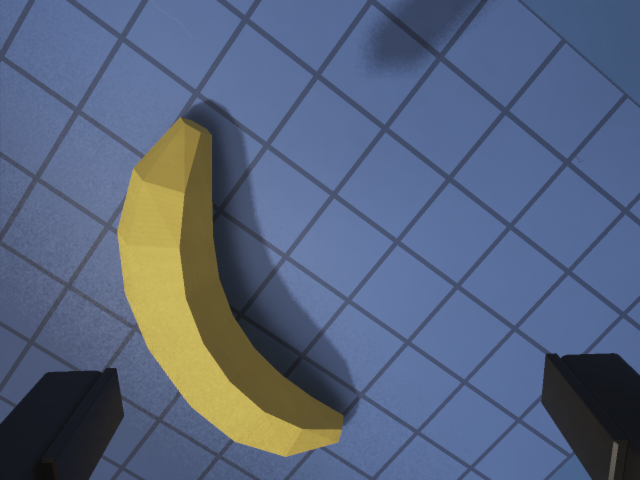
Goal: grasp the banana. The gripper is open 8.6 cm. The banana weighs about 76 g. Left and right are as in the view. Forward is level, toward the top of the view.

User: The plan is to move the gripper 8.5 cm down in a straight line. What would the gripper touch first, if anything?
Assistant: The banana
